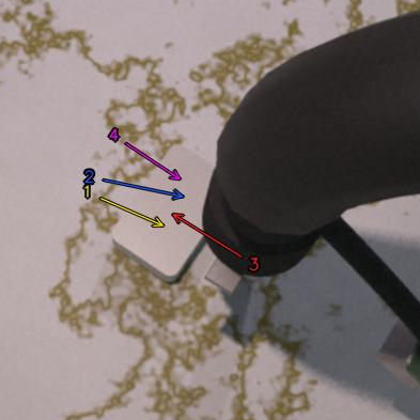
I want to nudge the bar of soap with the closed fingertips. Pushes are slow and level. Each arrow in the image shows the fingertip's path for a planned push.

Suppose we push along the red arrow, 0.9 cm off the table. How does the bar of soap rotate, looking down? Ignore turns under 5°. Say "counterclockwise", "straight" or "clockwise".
straight
